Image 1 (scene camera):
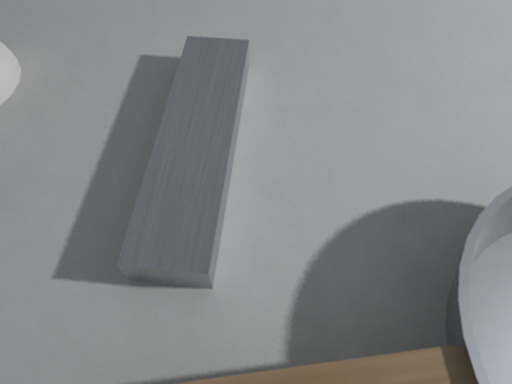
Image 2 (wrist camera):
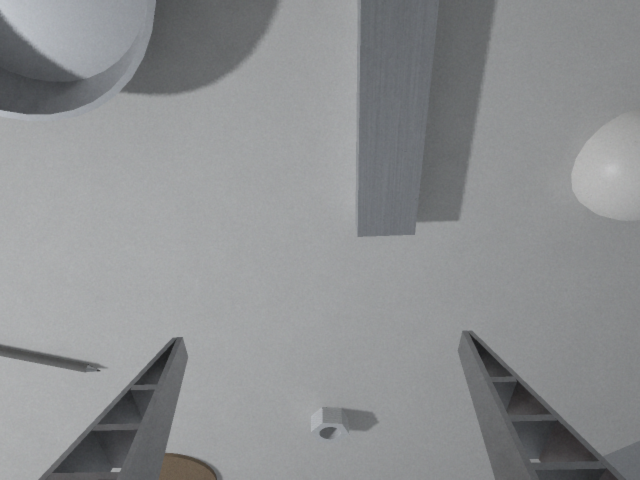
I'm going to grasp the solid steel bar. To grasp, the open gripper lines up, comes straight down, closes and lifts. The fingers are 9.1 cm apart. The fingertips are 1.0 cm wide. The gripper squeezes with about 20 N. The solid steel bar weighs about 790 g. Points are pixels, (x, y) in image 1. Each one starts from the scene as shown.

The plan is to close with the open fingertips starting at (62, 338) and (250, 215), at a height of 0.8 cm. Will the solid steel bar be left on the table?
Yes

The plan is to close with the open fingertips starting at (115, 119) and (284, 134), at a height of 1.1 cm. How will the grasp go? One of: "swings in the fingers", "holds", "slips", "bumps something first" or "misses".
holds

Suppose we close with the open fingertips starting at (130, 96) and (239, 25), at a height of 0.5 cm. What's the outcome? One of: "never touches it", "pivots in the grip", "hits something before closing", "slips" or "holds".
slips

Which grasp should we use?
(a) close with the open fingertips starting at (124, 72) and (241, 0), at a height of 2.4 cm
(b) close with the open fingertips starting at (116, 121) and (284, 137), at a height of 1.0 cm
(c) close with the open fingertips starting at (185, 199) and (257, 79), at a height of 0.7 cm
(b)

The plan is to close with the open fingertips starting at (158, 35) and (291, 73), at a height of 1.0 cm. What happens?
It swings in the fingers, since they grip too far from its center of mass.

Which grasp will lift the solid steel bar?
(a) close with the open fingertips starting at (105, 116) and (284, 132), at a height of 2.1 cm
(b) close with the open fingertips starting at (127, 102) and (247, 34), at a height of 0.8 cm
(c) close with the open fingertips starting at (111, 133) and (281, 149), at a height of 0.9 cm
(c)

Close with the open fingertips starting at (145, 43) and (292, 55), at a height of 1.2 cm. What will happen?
It swings in the fingers, since they grip too far from its center of mass.

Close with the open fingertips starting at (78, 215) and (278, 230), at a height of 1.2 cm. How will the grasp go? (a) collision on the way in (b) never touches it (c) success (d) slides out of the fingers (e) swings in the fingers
e

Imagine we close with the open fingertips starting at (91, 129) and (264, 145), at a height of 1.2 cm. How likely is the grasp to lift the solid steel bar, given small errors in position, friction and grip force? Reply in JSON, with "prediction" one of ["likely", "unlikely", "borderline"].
{"prediction": "likely"}
